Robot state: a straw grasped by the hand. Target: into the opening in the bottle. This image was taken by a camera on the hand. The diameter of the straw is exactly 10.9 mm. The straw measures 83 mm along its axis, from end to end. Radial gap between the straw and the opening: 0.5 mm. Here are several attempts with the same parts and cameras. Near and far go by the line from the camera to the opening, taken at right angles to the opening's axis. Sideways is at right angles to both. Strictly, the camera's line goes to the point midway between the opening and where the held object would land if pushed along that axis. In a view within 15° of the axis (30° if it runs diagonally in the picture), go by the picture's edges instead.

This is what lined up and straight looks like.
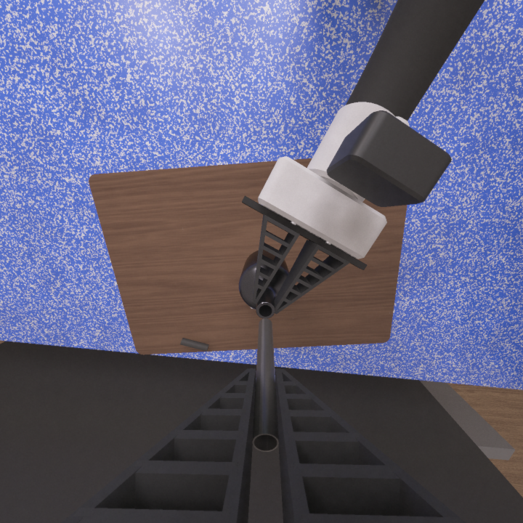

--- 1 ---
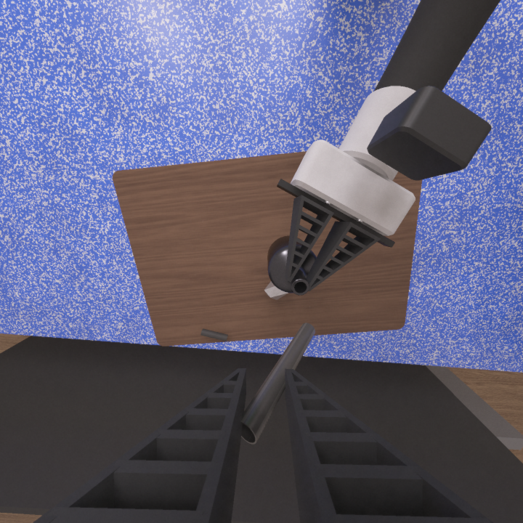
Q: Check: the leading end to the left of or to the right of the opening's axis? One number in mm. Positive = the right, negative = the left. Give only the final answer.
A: -5.9

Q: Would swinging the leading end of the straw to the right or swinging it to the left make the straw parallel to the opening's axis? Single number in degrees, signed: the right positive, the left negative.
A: -28

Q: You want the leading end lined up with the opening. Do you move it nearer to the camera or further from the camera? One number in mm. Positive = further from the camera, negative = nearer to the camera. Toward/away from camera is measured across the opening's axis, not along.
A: -13.1
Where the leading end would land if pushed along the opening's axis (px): (298, 300)
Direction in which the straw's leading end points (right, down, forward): [0.51, -0.27, 0.81]

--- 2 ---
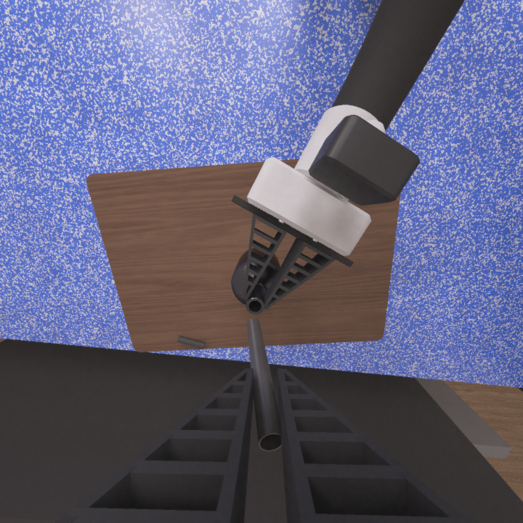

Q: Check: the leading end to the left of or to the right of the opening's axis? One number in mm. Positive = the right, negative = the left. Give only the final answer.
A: 0.1

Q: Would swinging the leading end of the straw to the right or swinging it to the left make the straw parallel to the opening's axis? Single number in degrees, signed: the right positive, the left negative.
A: 8

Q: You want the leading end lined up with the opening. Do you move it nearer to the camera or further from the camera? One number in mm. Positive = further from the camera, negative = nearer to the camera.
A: -0.5
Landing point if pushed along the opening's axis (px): (255, 306)
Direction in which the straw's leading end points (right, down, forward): [-0.13, -0.30, 0.95]

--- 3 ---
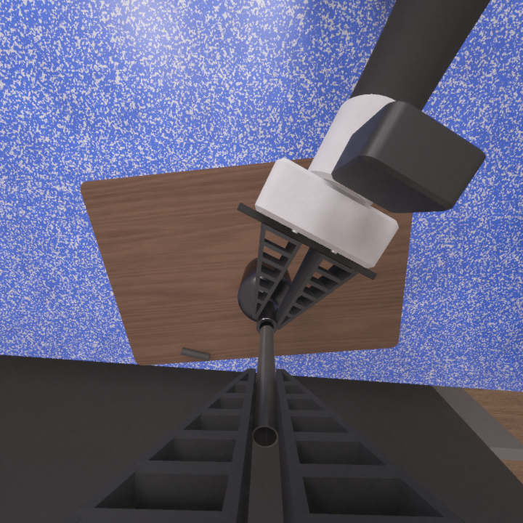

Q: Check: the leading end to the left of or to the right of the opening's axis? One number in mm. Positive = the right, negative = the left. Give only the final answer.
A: 0.2

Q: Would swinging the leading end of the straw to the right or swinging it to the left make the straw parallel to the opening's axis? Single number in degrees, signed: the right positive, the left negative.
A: -1

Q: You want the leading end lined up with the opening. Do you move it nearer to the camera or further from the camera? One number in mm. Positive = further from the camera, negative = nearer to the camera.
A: -1.8
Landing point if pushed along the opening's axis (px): (266, 329)
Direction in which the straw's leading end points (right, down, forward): [0.04, -0.18, 0.98]

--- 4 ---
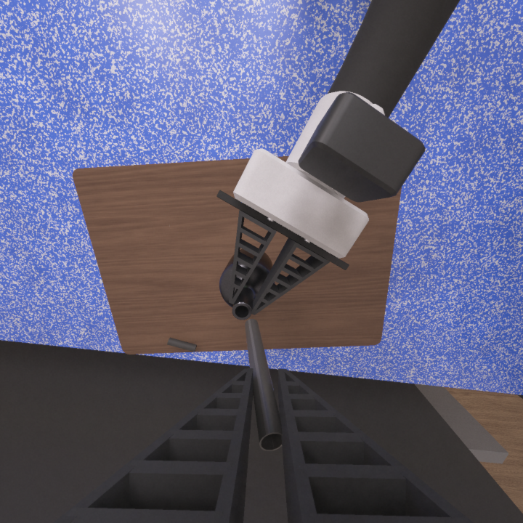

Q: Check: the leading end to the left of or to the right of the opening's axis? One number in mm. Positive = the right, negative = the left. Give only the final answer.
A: 9.6

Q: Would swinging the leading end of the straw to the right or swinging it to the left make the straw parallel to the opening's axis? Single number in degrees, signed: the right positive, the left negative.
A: 10

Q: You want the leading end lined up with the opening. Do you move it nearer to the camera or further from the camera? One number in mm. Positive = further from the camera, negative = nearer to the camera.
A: -2.6
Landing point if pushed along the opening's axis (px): (252, 315)
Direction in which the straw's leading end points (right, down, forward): [-0.15, -0.30, 0.94]

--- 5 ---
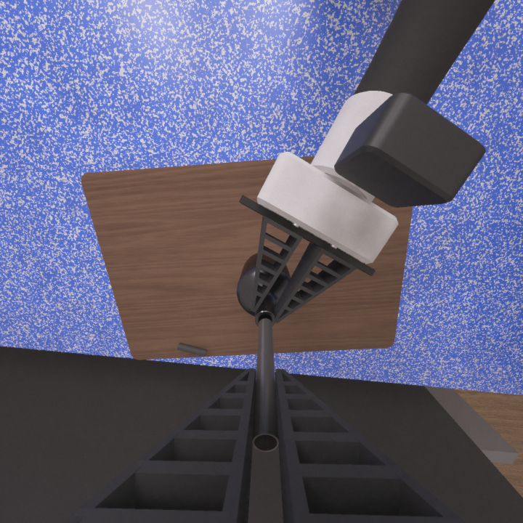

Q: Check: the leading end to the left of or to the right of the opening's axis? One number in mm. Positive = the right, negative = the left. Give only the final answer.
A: 0.2

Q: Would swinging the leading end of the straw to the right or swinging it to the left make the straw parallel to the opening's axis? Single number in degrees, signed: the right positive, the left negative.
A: 0

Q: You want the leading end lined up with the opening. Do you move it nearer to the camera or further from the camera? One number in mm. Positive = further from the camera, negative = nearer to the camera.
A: -0.4
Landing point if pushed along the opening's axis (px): (265, 320)
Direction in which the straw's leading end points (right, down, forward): [0.02, -0.30, 0.95]

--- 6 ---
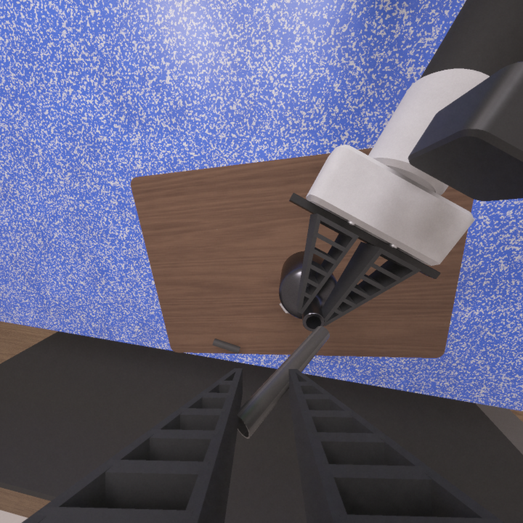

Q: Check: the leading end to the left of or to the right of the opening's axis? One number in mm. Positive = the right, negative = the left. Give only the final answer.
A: 5.1

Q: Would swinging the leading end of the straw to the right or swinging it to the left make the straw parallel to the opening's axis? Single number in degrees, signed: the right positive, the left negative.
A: -32

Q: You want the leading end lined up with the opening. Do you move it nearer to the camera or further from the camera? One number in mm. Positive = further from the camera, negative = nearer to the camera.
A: -1.6
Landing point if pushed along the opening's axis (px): (320, 323)
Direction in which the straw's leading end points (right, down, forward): [0.65, -0.26, 0.71]

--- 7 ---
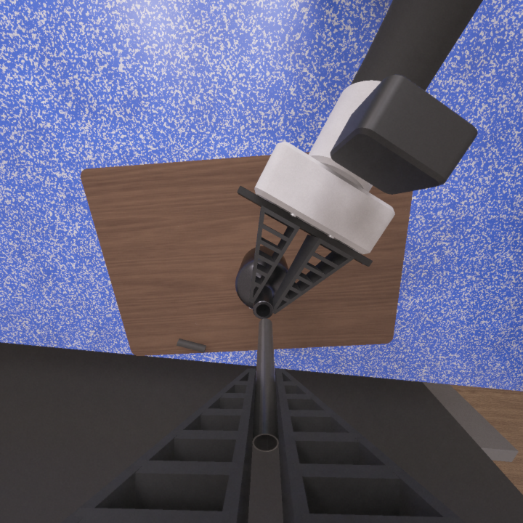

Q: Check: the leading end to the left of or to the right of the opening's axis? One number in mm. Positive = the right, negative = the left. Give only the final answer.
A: 2.0

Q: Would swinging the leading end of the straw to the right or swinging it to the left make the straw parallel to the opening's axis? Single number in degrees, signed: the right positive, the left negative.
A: 0

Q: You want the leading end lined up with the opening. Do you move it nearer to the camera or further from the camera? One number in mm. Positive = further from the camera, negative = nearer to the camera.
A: -7.3
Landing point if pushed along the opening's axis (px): (265, 318)
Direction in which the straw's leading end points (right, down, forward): [0.02, -0.30, 0.95]
